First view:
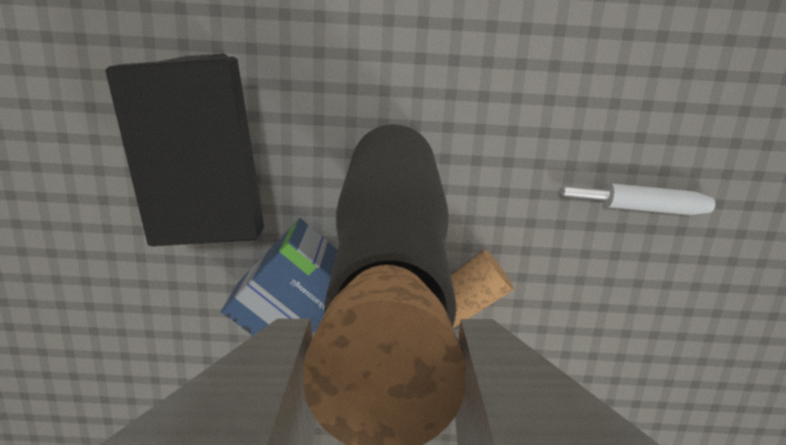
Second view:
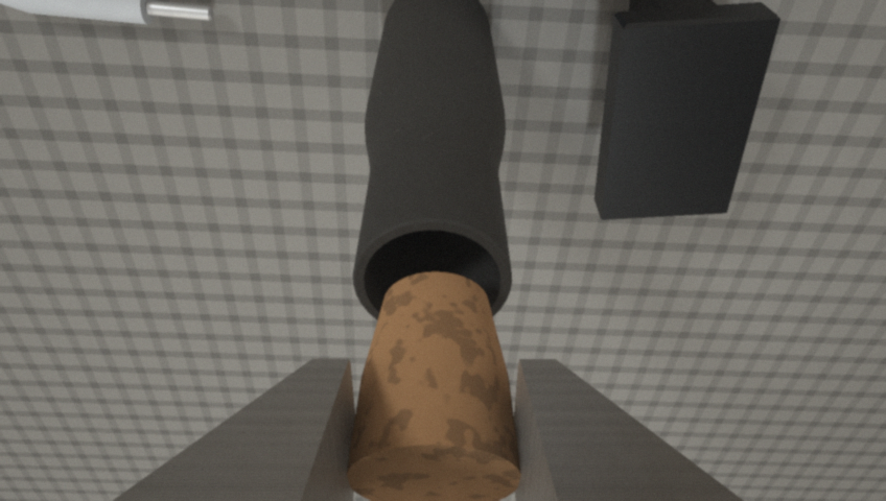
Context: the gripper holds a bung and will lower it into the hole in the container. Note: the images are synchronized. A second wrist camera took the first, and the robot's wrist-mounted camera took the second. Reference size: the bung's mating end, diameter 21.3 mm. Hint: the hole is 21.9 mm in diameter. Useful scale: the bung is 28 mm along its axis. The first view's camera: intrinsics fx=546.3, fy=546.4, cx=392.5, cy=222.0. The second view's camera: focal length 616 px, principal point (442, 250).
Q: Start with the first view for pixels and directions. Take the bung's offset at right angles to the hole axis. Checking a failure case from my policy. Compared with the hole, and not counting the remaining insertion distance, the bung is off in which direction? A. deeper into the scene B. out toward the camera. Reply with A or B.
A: B

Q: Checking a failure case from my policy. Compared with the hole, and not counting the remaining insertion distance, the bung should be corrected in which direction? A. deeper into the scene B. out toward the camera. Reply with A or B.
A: A

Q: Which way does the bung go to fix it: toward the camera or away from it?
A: Away from the camera, 2 mm.

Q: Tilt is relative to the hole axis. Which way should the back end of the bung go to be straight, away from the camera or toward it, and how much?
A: Away from the camera, 10 degrees.

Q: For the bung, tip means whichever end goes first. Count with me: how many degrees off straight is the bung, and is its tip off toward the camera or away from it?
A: 10 degrees, away from the camera.

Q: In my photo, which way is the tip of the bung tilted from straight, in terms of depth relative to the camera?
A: Away from the camera

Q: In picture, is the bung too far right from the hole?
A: No
